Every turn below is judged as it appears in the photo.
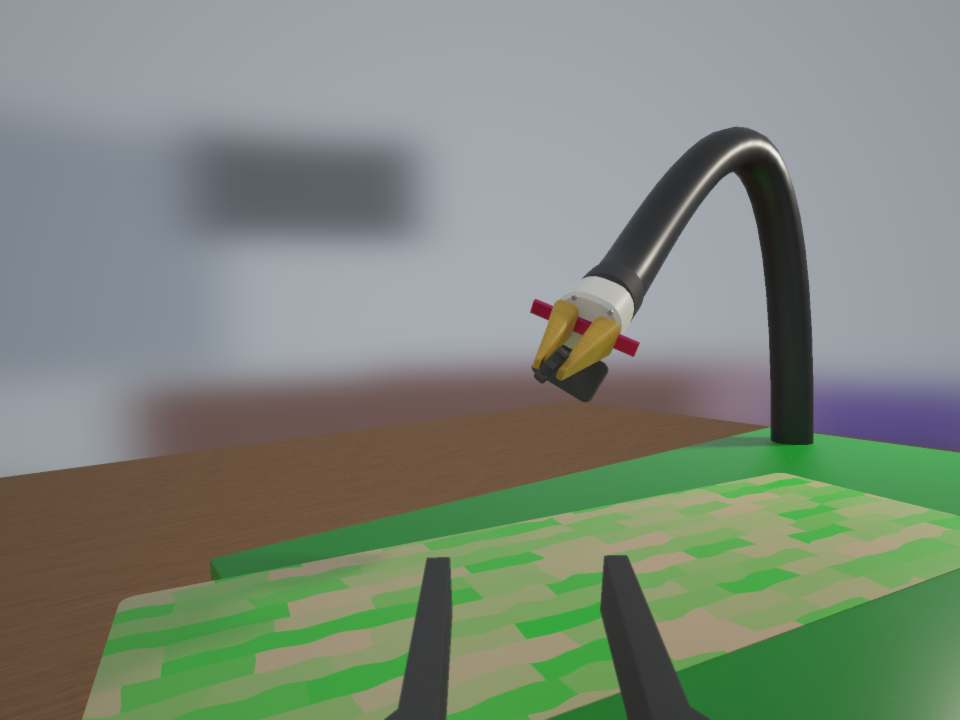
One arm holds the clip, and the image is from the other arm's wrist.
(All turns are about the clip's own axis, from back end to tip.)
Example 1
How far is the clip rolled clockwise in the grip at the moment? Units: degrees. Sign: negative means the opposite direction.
18

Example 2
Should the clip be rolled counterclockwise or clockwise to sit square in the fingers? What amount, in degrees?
Counterclockwise, 18 degrees
